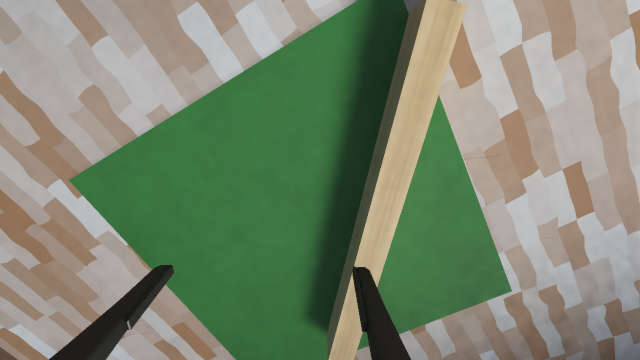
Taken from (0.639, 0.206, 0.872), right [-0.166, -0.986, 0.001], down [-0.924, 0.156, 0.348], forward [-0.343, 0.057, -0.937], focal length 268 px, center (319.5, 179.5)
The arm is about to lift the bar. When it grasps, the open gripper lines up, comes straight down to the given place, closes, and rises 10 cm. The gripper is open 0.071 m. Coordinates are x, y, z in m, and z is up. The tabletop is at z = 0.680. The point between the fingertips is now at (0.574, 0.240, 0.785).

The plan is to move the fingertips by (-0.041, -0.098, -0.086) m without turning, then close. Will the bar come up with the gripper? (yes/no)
no

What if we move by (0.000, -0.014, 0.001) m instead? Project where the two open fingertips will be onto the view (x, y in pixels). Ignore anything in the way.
(206, 264) and (387, 266)

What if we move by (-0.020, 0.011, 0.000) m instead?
(166, 309) and (333, 310)

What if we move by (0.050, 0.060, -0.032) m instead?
(45, 151) and (201, 153)

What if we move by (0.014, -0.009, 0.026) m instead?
(141, 283) and (388, 285)

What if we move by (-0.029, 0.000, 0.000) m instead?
(197, 322) and (360, 323)

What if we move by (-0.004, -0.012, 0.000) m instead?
(206, 272) and (383, 273)

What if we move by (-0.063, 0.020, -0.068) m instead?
(226, 281) and (324, 282)

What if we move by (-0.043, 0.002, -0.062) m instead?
(240, 260) and (346, 261)
